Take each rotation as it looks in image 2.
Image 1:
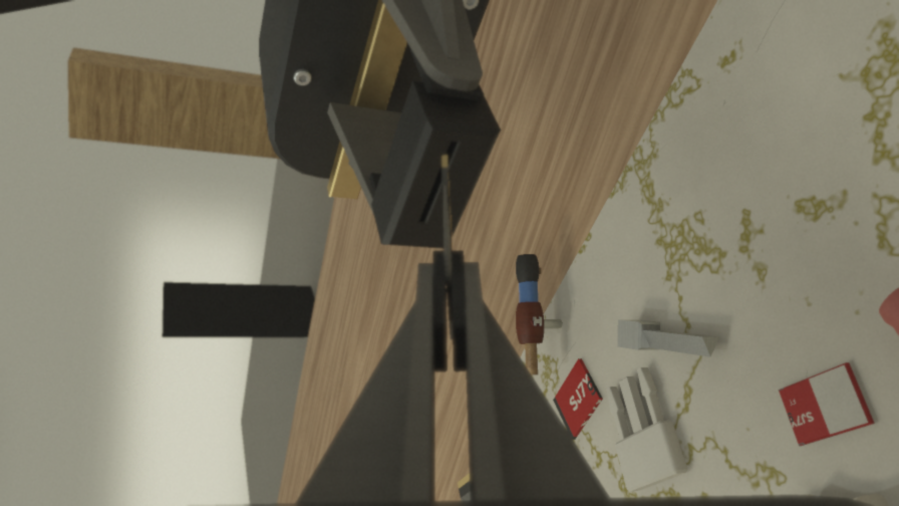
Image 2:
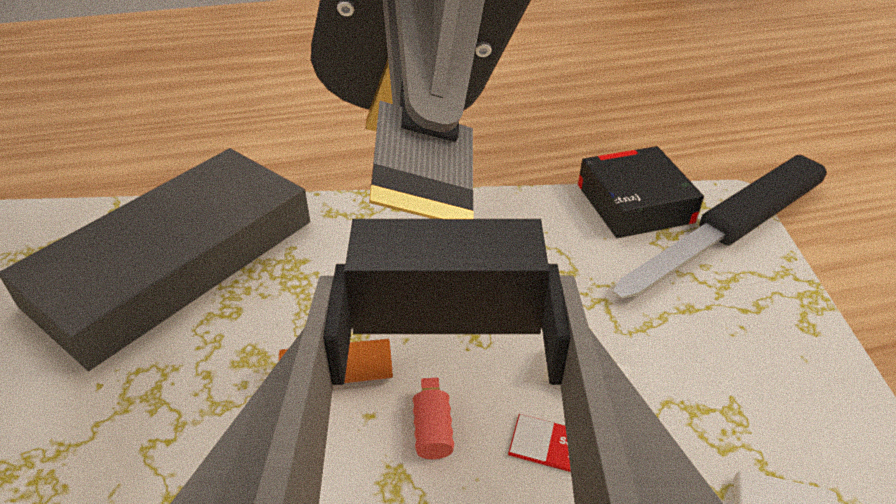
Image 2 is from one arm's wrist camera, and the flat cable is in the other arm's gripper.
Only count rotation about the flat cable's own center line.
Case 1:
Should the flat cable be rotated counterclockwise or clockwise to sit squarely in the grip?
Counterclockwise
